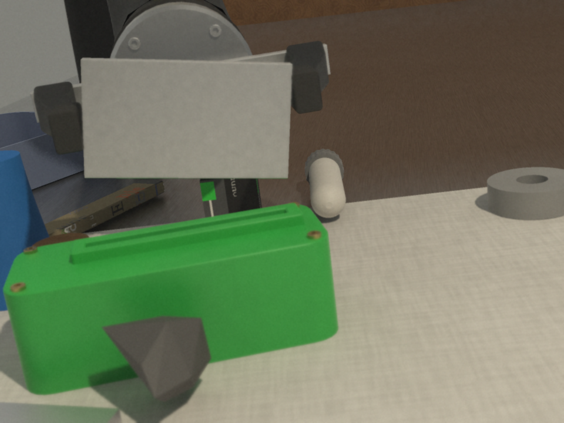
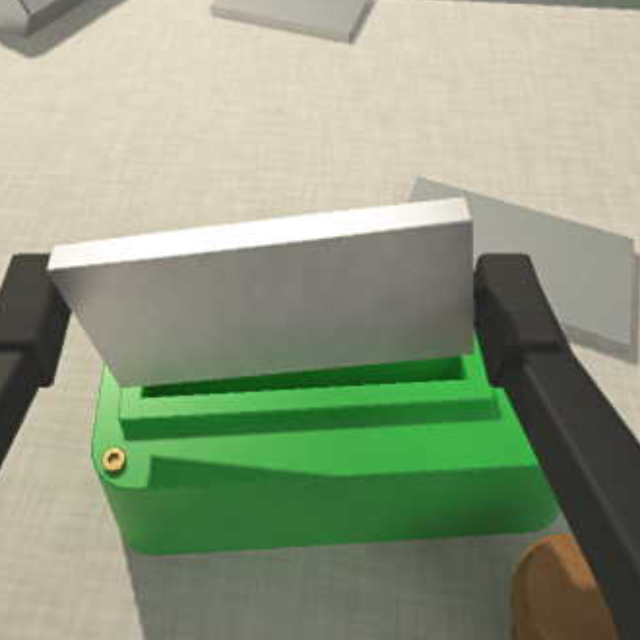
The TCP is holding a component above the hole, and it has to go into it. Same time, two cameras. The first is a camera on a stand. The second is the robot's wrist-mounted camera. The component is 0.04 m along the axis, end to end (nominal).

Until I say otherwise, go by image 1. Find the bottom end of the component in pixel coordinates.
(187, 176)

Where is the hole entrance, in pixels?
(187, 226)

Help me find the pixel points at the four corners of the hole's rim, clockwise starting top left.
(85, 242), (284, 207), (287, 212), (85, 247)

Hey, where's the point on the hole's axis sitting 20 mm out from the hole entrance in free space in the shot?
(178, 171)

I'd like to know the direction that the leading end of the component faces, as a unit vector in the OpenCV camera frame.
[-0.04, 0.96, 0.28]

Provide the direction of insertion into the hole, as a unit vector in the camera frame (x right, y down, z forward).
[0.12, 0.95, 0.30]

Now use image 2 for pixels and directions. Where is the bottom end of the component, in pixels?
(292, 360)

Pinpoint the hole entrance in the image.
(304, 375)

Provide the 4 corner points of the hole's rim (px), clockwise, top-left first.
(144, 372), (461, 354), (467, 378), (141, 396)

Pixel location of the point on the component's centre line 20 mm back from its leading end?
(274, 302)

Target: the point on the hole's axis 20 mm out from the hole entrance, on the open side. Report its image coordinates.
(305, 323)

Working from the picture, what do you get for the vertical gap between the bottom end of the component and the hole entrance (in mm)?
16.3

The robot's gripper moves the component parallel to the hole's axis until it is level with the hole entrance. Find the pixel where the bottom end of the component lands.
(292, 401)

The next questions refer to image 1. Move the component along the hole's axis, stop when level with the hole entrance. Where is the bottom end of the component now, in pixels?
(194, 220)

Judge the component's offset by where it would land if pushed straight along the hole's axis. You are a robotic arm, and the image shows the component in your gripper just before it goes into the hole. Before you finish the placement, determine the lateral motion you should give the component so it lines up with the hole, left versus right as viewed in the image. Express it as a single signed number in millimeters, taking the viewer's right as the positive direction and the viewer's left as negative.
-2.8 mm

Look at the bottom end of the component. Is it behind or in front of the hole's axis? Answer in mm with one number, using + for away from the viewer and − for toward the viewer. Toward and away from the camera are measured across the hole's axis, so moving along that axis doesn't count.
5.7

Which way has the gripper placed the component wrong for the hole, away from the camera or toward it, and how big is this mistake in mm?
Away from the camera, 5.7 mm.

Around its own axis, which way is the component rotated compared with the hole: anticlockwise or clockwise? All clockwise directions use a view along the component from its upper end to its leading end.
clockwise

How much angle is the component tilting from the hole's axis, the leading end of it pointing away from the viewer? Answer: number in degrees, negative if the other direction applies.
0

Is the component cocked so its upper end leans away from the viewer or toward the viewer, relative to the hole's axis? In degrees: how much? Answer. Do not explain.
0°

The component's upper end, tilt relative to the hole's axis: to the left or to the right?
right

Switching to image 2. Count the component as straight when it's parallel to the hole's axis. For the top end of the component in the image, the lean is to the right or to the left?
left

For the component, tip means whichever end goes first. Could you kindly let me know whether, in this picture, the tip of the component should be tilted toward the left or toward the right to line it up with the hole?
The tip should be tilted toward the left.

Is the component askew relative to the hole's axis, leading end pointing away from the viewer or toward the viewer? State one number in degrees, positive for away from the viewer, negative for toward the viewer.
1
